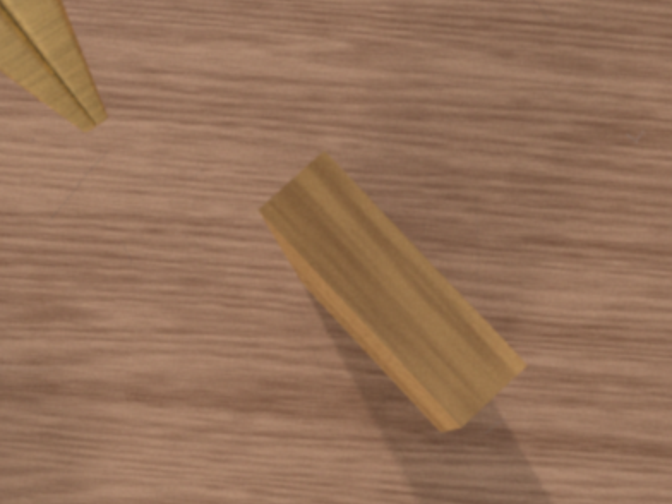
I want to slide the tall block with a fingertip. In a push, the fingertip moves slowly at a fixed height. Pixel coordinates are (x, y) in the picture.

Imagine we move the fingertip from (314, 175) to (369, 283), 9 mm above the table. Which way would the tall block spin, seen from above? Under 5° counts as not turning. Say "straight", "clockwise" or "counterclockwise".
straight
